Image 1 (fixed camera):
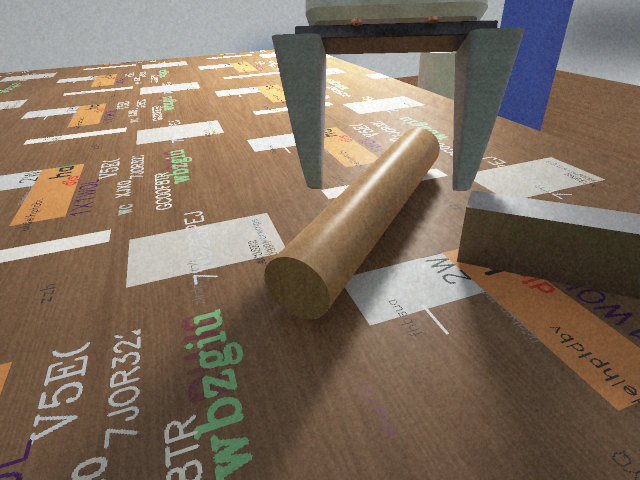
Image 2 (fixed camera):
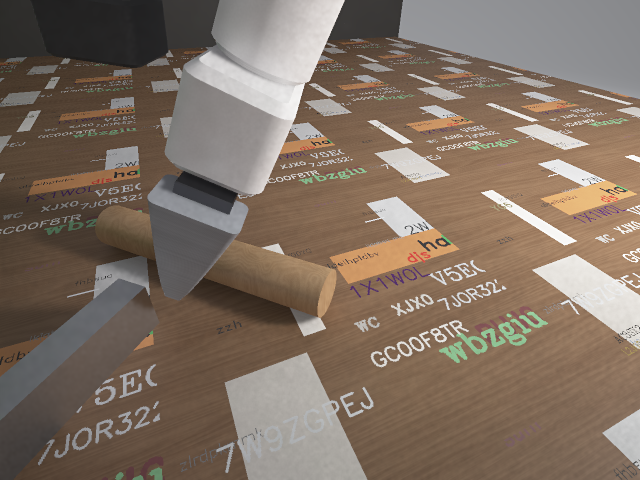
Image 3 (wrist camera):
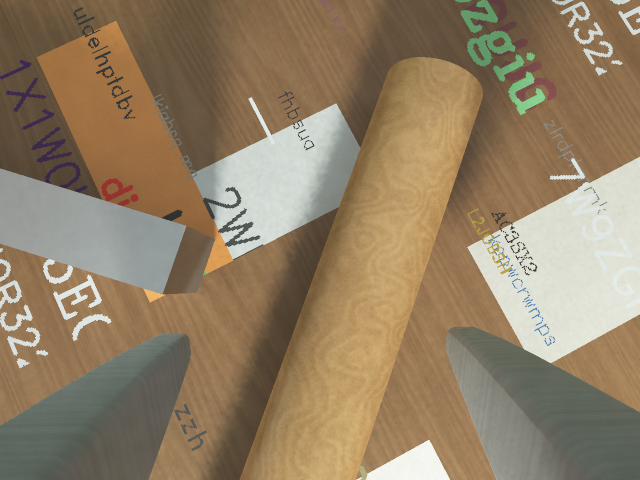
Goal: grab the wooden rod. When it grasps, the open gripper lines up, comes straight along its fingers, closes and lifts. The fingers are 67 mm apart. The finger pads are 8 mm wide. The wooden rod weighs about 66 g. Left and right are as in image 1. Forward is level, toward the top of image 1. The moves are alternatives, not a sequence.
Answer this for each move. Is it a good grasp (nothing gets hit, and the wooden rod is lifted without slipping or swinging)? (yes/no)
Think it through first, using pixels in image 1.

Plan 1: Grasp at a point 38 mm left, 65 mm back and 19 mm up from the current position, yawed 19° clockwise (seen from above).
Open fingertips: (231, 207) and (400, 242)
Their height above the table: 41 mm
Way in: clear.
Between the pads: nothing. They close 12 mm short of it.
Answer: no

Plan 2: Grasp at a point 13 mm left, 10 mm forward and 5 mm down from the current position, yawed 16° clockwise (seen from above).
Open fingertips: (303, 183) and (422, 199)
Their height above the table: 17 mm
Way in: clear.
The fingers overlap it by 14 mm from their tips.
Width at the pads: 28 mm
Once gripped, the pads press on it about 10° from head-on.
Weight: about 66 g
Center of mass: (374, 198)
The pads can hold that.
Answer: yes

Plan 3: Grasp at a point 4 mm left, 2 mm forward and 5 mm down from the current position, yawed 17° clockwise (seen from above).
Open fingertips: (319, 188) and (443, 206)
Their height above the table: 17 mm
Way in: clear.
The fingers overlap it by 15 mm from their tips.
Width at the pads: 28 mm
Once gripped, the pads press on it about 10° from head-on.
Weight: about 66 g
Center of mass: (374, 198)
The pads can hold that.
Answer: yes

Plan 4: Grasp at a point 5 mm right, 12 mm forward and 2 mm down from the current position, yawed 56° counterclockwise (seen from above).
Open fingertips: (357, 206) and (422, 164)
Their height above the table: 20 mm
Way in: a finger hits the wooden rod at (412, 149).
Answer: no

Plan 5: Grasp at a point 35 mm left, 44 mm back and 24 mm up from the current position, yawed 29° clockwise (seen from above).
Open fingertips: (254, 168) and (393, 205)
Their height above the table: 46 mm
Way in: clear.
Between the pads: nothing. They close 17 mm short of it.
Answer: no

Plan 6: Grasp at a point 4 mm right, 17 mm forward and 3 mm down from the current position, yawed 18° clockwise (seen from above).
Open fingertips: (332, 173) and (450, 190)
Their height above the table: 19 mm
Way in: clear.
The fingers overlap it by 13 mm from their tips.
Width at the pads: 27 mm
Once gripped, the pads press on it about 15° from head-on.
Weight: about 66 g
Center of mass: (374, 198)
The pads can hold that.
Answer: yes

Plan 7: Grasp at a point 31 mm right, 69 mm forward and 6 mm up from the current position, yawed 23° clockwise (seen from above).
Open fingertips: (372, 128) and (474, 140)
Their height above the table: 28 mm
Way in: clear.
The fingers overlap it by 3 mm from their tips.
They meet a corner or a slope.
That's too steep for friction to hold.
Answer: no

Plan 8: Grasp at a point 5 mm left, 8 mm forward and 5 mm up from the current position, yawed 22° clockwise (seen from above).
Open fingertips: (319, 165) and (439, 185)
Their height above the table: 27 mm
Way in: clear.
The fingers overlap it by 4 mm from their tips.
They meet a corner or a slope.
That's too steep for friction to hold.
Answer: no
